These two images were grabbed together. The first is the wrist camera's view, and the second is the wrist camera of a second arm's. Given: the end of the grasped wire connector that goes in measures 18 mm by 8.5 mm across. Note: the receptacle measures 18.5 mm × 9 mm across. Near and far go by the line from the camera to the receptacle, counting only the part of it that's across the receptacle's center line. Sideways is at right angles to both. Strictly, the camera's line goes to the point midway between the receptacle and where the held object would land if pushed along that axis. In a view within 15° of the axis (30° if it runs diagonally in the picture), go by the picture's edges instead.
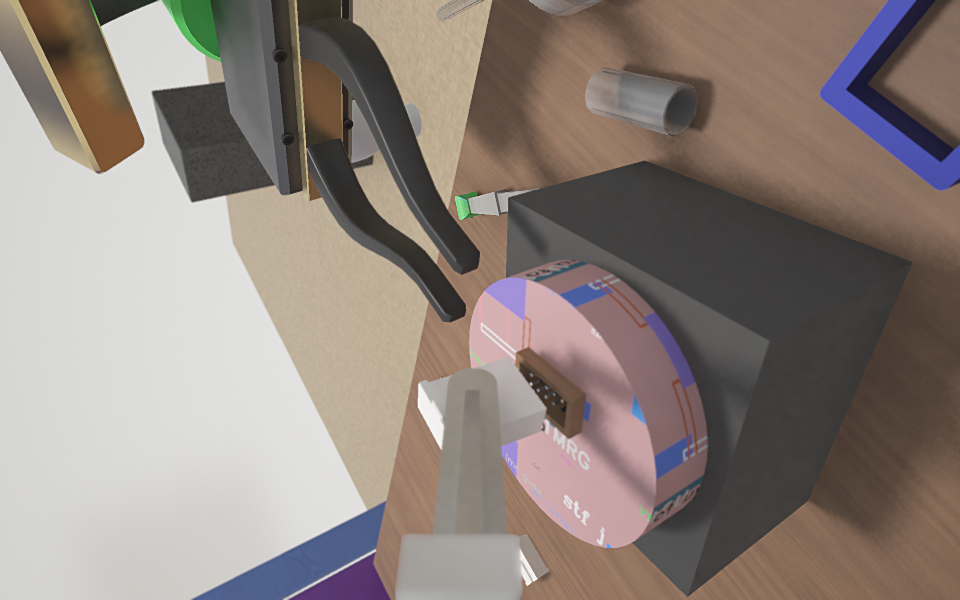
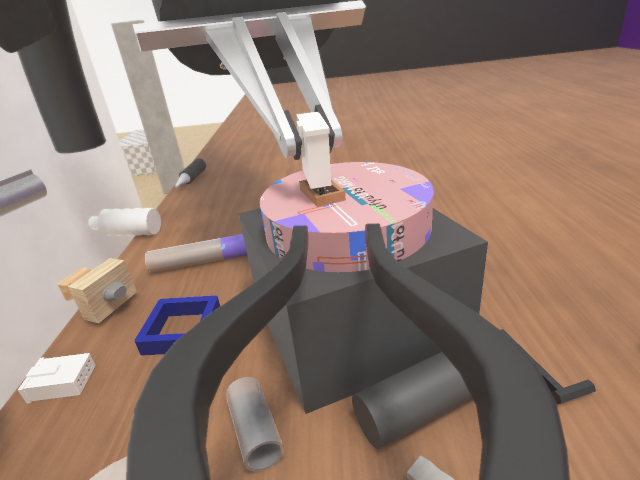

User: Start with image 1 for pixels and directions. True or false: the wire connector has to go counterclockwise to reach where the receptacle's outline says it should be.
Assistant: True.
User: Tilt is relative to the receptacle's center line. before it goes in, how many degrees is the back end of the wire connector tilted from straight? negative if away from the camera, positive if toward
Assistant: -4°
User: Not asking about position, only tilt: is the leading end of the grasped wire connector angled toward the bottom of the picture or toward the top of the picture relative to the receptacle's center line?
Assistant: down
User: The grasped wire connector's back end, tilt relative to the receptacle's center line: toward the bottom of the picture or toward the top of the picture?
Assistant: up
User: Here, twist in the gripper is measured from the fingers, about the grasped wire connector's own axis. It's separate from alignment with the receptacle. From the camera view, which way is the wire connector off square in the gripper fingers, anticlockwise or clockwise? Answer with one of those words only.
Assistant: clockwise
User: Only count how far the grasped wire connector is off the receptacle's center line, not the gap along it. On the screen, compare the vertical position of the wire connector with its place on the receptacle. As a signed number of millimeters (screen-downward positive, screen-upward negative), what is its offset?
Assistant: -2.0 mm
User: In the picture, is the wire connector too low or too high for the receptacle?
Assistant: It's too high in the picture.
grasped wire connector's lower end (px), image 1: (525, 393)
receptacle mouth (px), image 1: (541, 394)
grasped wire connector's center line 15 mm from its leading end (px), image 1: (471, 412)
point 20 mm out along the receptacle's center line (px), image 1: (474, 426)
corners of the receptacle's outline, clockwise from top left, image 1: (519, 361), (567, 401), (564, 429), (518, 388)
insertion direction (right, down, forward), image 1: [0.83, -0.30, 0.48]
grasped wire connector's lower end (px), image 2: (316, 177)
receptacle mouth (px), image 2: (321, 185)
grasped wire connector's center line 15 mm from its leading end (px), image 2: (313, 143)
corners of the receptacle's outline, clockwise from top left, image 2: (304, 181), (322, 177), (339, 190), (319, 195)
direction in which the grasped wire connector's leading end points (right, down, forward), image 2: [0.07, 0.81, 0.58]
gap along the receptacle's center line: 4.4 mm
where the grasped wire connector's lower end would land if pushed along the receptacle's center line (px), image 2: (317, 187)
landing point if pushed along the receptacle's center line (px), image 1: (539, 386)
